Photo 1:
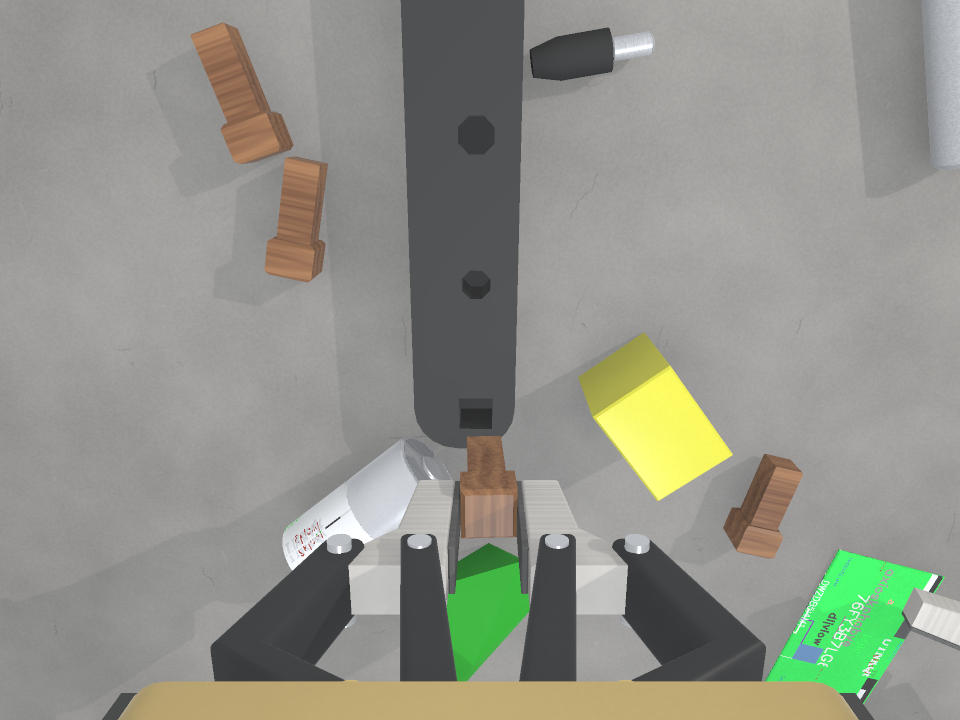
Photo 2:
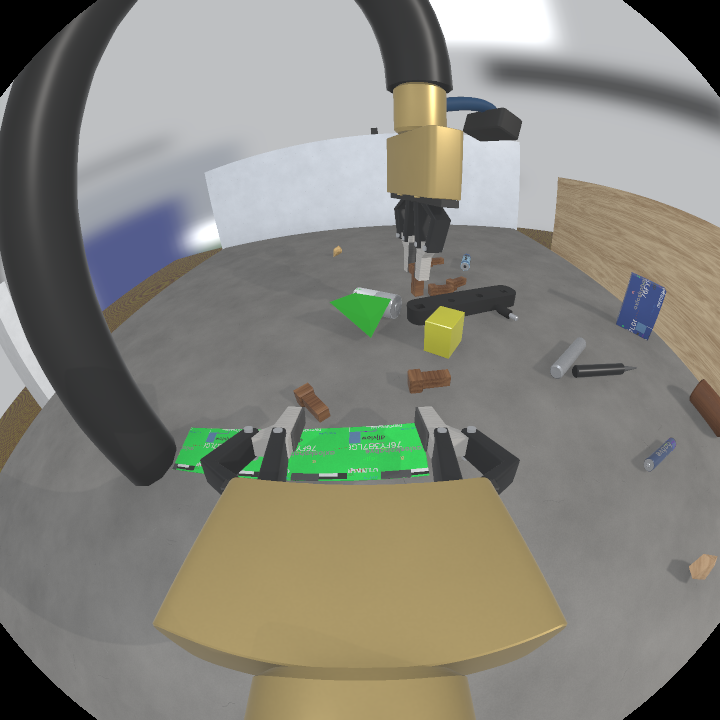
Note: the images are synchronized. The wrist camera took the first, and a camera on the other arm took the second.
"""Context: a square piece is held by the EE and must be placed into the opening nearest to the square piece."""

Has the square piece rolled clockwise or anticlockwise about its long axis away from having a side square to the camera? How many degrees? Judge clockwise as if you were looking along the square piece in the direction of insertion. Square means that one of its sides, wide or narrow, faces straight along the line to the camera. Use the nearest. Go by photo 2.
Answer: Unclear from this view: somewhere between 8 degrees clockwise and 43 degrees anticlockwise. A closer look or another angle would help.
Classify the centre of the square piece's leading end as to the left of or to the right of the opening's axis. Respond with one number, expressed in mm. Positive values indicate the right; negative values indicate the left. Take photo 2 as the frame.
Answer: -2.6
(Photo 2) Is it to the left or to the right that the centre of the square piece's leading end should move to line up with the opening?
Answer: Right
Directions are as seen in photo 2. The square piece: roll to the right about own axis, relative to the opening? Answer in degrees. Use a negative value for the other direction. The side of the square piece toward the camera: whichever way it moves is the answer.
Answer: 0
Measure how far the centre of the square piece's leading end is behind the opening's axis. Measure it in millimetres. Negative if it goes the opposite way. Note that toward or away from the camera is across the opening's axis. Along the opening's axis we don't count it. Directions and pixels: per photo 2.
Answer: -4.0
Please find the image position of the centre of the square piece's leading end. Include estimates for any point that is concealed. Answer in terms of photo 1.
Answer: (483, 451)
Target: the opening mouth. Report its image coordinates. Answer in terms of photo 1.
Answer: (475, 413)
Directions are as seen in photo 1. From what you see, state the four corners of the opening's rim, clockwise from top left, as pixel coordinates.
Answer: (459, 398), (492, 398), (492, 428), (459, 428)
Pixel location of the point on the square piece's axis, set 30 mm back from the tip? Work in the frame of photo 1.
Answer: (488, 512)
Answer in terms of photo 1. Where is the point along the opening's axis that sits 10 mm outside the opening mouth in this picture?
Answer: (475, 428)
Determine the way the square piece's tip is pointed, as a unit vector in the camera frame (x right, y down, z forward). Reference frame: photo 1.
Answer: [-0.04, -0.34, 0.94]
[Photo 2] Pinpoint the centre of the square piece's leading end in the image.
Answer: (417, 294)
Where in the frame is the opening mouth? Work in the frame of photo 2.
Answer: (419, 306)
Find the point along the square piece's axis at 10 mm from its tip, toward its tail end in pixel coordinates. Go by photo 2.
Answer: (417, 285)
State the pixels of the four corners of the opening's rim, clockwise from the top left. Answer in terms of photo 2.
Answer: (413, 305), (421, 303), (425, 307), (417, 309)
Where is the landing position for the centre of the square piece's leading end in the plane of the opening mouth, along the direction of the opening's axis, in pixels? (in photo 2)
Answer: (417, 308)
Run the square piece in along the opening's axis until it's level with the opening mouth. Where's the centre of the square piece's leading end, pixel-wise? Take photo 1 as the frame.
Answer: (484, 426)
